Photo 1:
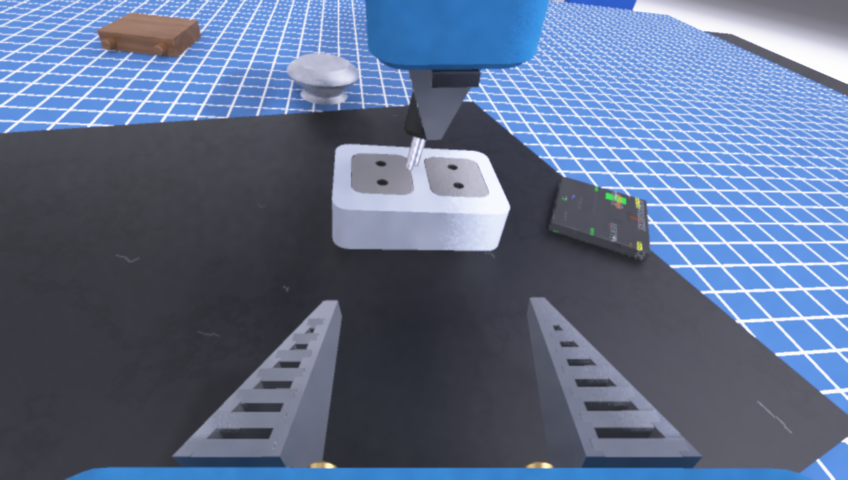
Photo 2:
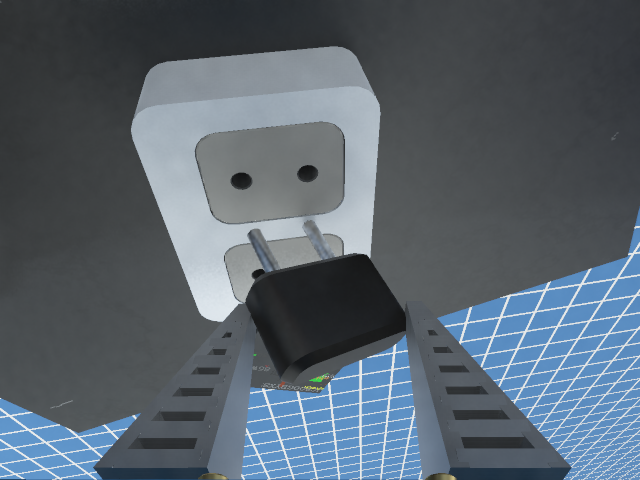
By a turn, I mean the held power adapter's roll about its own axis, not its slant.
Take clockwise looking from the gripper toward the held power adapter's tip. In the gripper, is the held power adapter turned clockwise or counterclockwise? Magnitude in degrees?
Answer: clockwise, 25°
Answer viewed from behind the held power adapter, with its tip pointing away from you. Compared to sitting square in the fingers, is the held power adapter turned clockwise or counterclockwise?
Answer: clockwise
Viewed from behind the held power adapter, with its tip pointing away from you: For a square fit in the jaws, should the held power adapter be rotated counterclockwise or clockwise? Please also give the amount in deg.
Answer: counterclockwise, 25°
